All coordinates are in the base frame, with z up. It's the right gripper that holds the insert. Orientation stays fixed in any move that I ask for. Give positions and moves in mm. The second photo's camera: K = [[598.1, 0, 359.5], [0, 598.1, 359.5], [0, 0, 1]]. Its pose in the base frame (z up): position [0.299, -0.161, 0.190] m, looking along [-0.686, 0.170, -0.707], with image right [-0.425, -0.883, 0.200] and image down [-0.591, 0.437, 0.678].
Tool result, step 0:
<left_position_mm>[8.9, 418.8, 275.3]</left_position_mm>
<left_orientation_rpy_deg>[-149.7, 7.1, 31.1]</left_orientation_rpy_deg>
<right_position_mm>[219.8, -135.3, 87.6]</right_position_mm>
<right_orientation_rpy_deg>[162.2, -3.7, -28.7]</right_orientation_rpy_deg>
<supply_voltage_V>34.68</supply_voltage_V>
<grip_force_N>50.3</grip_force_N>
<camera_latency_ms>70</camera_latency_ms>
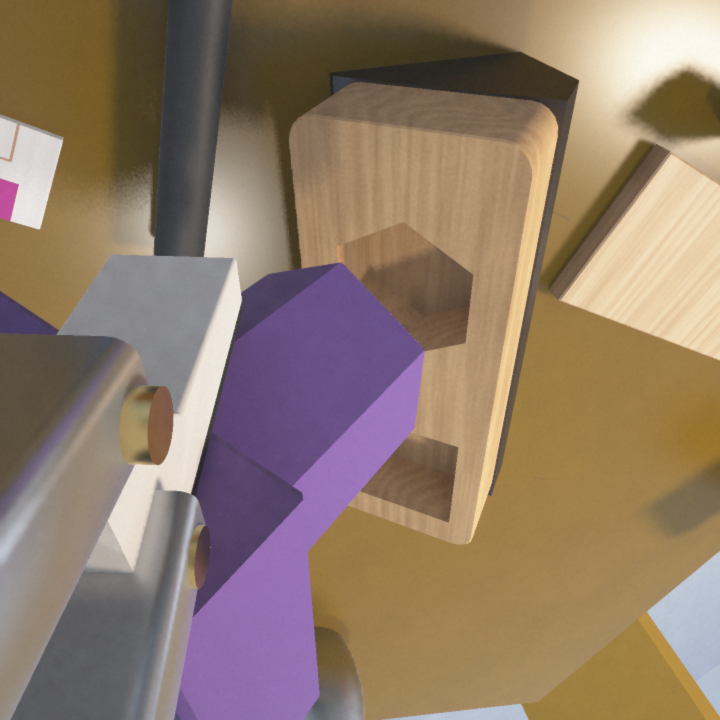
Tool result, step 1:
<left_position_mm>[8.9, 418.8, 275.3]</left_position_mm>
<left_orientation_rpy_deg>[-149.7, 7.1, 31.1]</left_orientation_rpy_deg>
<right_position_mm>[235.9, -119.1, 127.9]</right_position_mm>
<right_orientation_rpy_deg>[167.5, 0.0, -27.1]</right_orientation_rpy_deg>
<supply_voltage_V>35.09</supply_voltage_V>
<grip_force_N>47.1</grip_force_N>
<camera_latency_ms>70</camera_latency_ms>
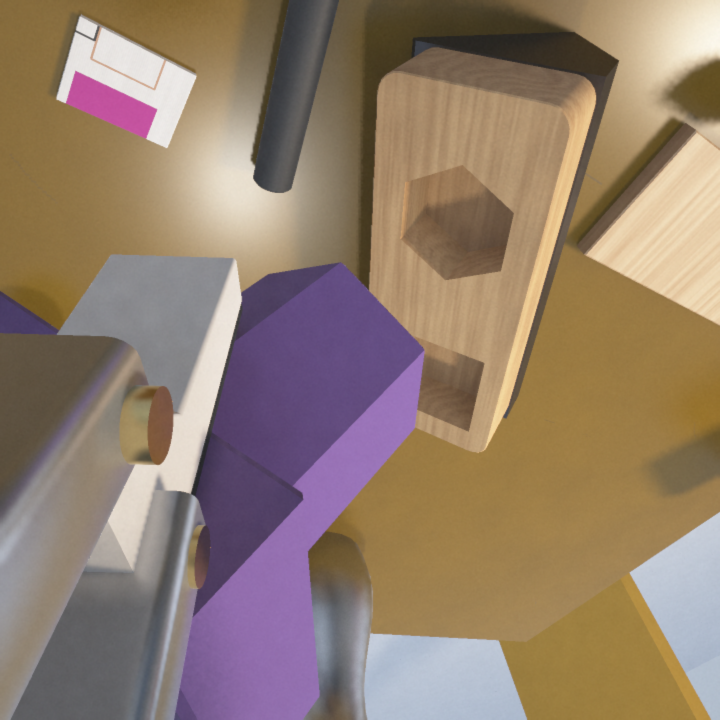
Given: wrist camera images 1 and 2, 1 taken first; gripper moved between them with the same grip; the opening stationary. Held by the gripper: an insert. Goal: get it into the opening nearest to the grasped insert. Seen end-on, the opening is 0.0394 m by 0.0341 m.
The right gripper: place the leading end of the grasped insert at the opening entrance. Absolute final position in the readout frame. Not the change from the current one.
[197.3, -151.0, 59.1]
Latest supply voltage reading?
35.09 V
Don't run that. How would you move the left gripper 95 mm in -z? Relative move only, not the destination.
[0.0, 0.0, -95.0]
